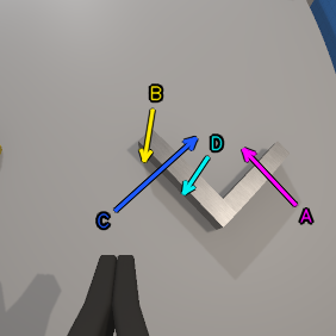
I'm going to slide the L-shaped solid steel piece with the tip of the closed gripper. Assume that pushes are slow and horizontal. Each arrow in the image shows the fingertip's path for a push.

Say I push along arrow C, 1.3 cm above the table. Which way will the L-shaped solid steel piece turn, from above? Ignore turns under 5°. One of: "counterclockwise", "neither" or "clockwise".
clockwise
